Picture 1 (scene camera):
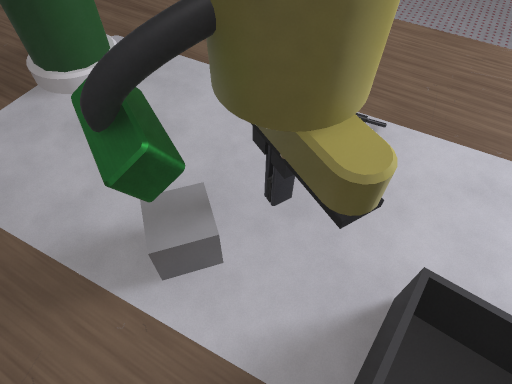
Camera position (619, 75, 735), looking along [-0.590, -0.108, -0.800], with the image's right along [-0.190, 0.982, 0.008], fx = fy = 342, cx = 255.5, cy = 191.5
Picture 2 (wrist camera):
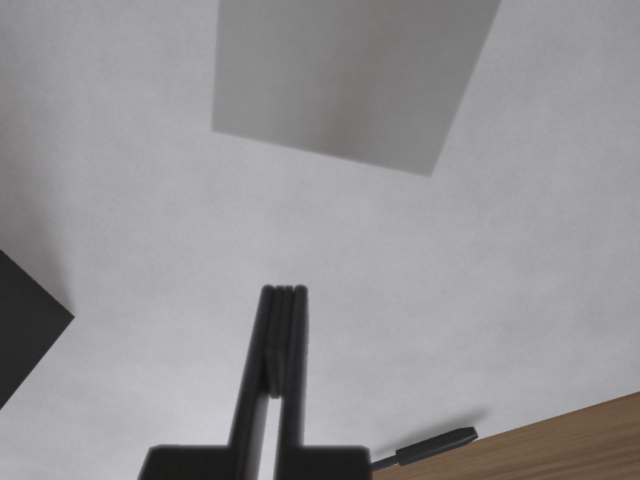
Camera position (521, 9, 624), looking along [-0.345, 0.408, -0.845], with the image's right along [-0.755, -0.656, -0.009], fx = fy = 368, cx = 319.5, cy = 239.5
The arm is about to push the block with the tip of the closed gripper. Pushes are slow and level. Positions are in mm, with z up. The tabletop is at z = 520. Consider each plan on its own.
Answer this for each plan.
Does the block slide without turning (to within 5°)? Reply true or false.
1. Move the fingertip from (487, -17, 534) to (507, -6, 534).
false
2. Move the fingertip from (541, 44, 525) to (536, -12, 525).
false
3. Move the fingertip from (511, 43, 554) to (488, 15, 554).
false
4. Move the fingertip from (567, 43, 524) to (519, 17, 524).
false
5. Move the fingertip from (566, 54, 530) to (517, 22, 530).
false
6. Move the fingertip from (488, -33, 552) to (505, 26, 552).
false
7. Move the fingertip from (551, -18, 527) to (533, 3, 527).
false
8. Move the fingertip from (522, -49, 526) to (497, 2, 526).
false
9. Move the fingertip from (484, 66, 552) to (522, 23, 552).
false
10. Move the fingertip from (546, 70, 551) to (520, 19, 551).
false
